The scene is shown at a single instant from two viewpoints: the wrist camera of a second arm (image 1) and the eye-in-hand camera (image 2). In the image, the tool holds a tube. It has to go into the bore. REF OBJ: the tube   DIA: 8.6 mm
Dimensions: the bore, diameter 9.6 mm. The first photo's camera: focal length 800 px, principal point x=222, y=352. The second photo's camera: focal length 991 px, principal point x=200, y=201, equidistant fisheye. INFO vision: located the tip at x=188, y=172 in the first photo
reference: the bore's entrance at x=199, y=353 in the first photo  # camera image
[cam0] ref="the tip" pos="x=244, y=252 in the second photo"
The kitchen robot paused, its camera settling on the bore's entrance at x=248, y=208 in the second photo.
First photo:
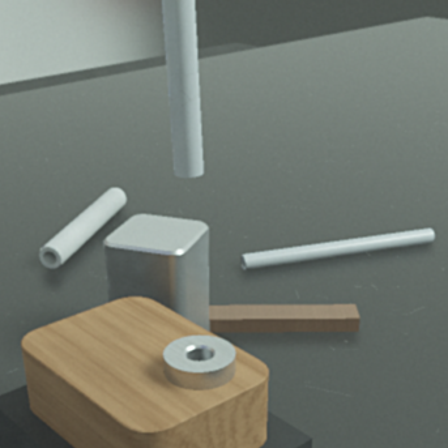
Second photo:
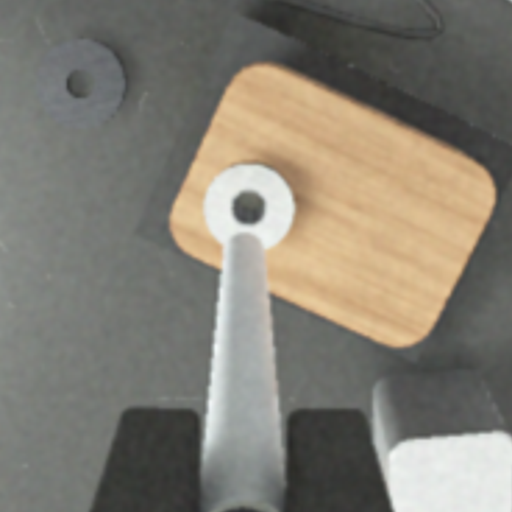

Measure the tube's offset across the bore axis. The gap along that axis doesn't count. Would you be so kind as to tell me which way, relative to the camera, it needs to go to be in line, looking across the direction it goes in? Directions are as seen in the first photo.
Away from the camera
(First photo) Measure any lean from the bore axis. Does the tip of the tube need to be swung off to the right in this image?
No.
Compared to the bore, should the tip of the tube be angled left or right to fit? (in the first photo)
Left.
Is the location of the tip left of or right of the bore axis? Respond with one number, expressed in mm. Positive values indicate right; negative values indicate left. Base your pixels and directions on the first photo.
-2.1
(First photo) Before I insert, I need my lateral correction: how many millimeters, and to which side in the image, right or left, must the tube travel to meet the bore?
2.1 mm, right
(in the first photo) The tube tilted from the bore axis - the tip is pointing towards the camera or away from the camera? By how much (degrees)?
0.1 deg towards
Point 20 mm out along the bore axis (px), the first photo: x=198, y=300
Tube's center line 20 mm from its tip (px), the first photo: x=184, y=104
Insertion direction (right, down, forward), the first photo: [0.00, 0.86, 0.51]
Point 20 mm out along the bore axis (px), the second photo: x=246, y=223
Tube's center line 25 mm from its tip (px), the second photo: x=244, y=280
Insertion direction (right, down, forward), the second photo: [0.08, -0.18, 0.98]
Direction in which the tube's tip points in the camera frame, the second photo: [0.04, -0.17, 0.99]
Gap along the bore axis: 63.4 mm
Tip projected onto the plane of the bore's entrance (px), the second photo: x=252, y=198
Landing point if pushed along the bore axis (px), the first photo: x=193, y=356
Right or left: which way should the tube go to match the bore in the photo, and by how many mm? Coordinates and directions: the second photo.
Left, 1.0 mm
